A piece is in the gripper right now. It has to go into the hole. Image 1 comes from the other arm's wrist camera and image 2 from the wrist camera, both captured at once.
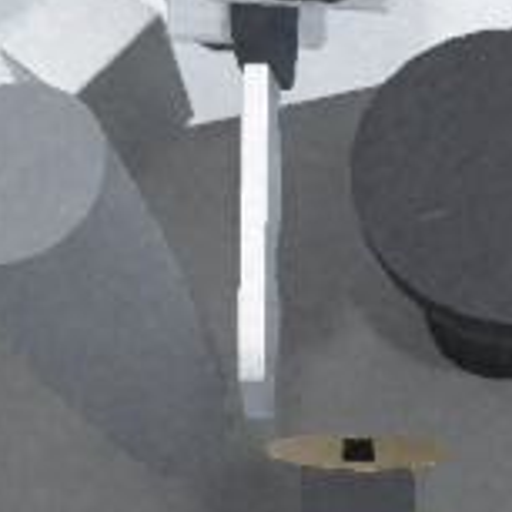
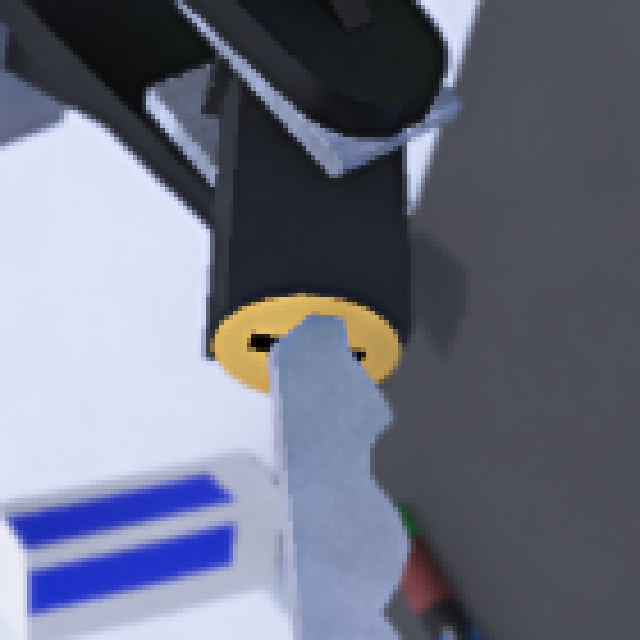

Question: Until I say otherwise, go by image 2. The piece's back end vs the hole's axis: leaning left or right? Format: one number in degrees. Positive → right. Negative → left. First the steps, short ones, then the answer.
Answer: Tip at (323, 322)
20 mm back along its center line: (351, 569)
If it were straight, that would be at (321, 568)
The difference has a component of 30.5 px right
At about 15.44 px/mm, that's 30.5 / 15.44 = 2.0 mm
Its back end leans asin(2.0 / 20) = 6° that way, so its tip points left
Answer: 6
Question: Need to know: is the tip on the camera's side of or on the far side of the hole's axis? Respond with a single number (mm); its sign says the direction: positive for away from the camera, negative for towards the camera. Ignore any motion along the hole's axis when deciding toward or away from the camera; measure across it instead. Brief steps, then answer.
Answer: Image 2: tip at (323, 322), hole at (306, 350)
Image 1: tip at (260, 416), hole at (358, 450)
Let g be the gap along the axis, d the offset away from image 2's camera, and s the offset to the right in image 2
s ≈ 1.2 mm
In image 2 it looks -2.1 mm out along the axis: 0.83 g + 0.56 d = -2.1
In image 1 it looks -7.5 mm across the axis (right is positive): 0.97 d - 0.26 s = -7.5
Solving: g = 2.5 mm, d = -7.4 mm
Answer: -7.4
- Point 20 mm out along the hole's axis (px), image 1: (361, 193)
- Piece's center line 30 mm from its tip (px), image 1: (265, 37)
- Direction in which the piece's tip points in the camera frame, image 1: [0.00, 0.97, -0.23]
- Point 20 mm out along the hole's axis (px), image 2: (302, 582)
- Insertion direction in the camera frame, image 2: [-0.02, -0.65, 0.76]
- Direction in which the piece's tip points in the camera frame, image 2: [-0.11, -0.66, 0.74]
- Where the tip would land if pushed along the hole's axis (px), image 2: (323, 293)
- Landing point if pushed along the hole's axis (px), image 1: (260, 449)
